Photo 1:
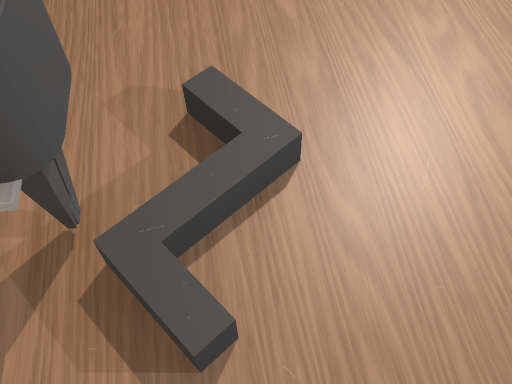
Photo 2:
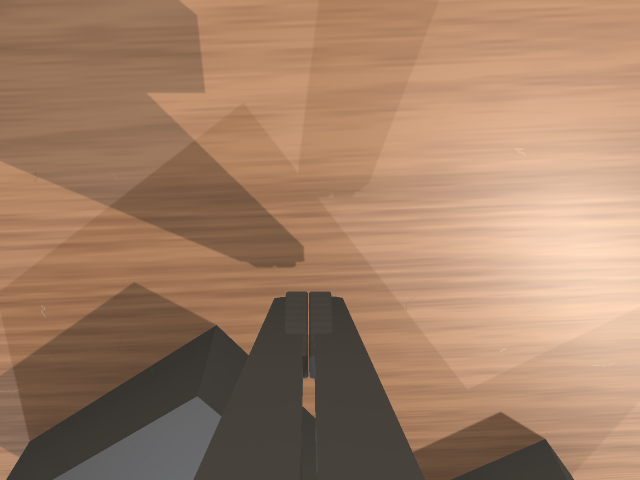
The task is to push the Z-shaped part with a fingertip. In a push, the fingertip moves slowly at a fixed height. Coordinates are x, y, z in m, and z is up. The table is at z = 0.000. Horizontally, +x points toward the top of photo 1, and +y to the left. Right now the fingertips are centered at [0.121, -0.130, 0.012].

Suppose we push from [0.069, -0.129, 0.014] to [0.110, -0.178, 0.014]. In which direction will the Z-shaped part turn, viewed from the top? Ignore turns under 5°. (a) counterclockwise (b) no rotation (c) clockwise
b
